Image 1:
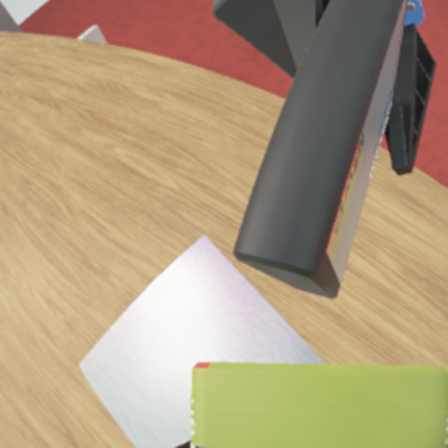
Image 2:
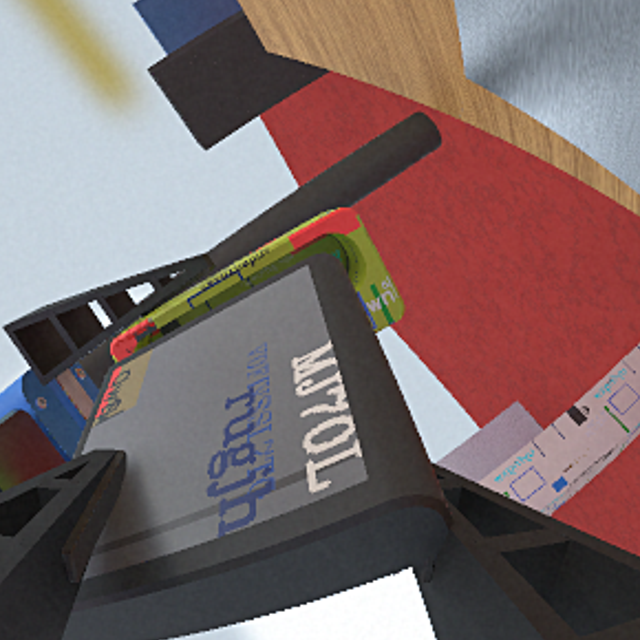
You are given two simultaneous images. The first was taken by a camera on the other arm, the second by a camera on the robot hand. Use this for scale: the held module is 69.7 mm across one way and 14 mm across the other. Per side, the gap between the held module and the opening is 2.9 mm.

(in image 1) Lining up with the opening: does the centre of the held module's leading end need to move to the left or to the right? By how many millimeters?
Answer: 3.1 mm right

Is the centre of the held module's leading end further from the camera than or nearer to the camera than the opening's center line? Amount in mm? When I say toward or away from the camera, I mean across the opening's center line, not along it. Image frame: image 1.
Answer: 6.1 mm nearer

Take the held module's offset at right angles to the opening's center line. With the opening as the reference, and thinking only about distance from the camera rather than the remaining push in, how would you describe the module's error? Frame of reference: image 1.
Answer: Closer to the camera than the target

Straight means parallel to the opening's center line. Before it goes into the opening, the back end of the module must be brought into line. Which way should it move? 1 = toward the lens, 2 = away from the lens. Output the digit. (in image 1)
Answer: 2

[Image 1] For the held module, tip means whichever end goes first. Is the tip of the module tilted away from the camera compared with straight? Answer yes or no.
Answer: yes

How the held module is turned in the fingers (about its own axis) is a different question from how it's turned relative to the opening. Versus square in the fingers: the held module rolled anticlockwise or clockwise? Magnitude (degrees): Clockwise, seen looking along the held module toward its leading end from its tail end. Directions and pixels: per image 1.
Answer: 31° anticlockwise

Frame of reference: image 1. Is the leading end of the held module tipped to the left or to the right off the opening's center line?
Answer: left

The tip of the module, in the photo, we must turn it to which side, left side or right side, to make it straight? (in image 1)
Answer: right
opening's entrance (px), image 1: (312, 366)
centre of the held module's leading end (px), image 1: (301, 286)
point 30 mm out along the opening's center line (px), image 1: (315, 250)
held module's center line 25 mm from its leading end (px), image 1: (330, 189)
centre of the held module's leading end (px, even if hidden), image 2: (220, 332)
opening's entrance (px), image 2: (247, 315)
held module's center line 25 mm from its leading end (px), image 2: (215, 390)
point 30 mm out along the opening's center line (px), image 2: (247, 337)
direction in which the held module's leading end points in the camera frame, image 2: [0.01, -0.50, 0.86]
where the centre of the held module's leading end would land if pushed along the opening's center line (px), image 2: (224, 320)
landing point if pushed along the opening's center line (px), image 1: (299, 366)

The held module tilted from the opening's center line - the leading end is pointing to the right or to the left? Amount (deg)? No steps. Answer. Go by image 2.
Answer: 0°
